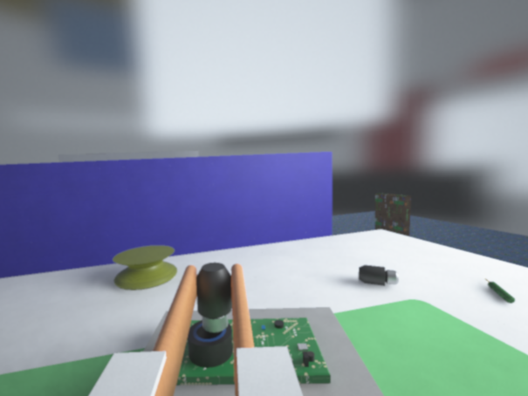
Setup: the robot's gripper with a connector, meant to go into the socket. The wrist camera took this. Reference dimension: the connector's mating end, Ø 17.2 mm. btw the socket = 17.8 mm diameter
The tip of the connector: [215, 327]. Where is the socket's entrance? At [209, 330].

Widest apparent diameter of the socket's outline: 26 px
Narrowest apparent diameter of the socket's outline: 16 px
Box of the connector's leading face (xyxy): [206, 322, 224, 333]
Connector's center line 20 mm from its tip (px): [214, 299]
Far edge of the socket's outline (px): [209, 323]
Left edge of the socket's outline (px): [196, 332]
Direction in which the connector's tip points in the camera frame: [0.02, 0.99, 0.16]
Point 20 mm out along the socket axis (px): [207, 303]
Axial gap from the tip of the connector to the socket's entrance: 3 mm
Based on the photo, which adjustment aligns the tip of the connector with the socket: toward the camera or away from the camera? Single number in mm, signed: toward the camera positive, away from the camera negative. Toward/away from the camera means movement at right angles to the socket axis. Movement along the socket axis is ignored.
-1
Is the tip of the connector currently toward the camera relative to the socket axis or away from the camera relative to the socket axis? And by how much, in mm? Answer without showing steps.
1 mm toward
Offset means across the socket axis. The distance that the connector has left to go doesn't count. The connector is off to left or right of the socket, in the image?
Right
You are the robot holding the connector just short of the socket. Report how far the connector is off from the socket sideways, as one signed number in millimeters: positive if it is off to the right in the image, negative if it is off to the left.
+4 mm
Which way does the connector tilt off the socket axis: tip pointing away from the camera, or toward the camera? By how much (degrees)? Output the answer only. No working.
1° away
